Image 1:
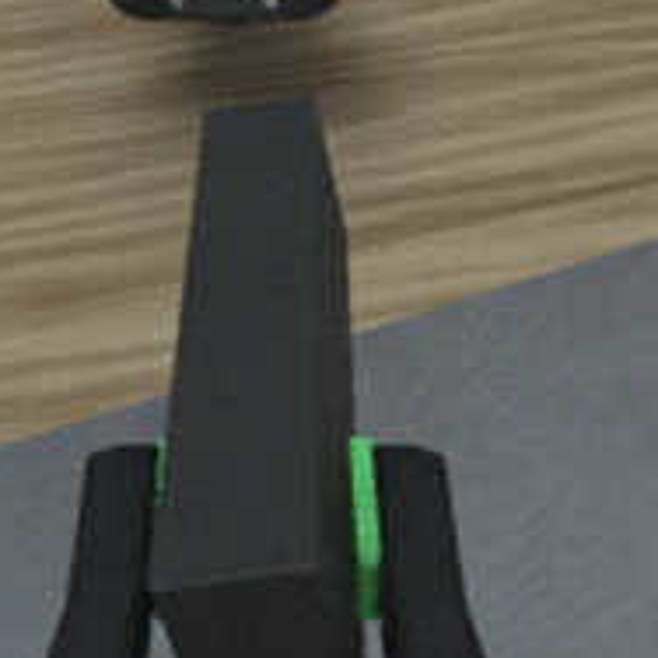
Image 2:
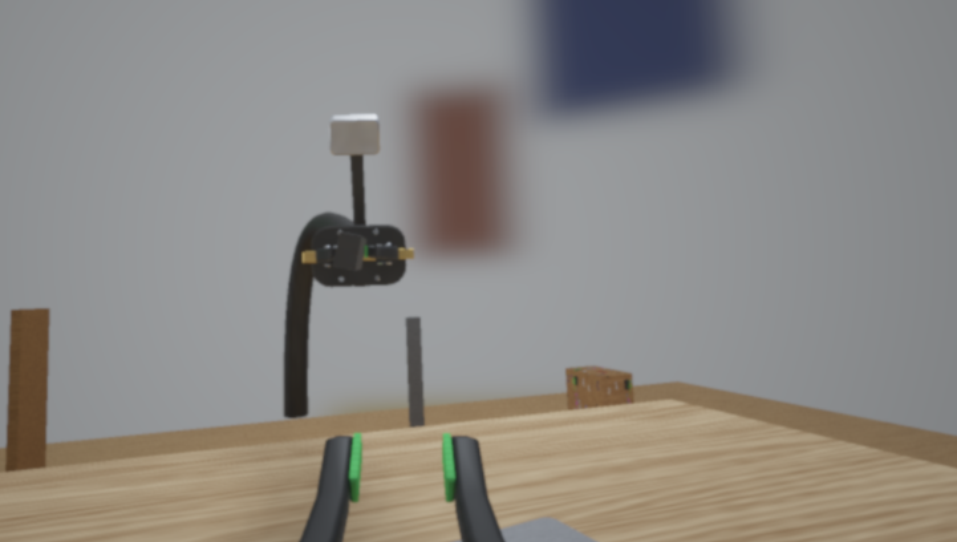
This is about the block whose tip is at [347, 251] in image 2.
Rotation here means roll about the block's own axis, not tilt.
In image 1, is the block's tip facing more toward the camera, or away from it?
Away
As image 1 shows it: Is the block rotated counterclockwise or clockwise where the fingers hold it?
Counterclockwise
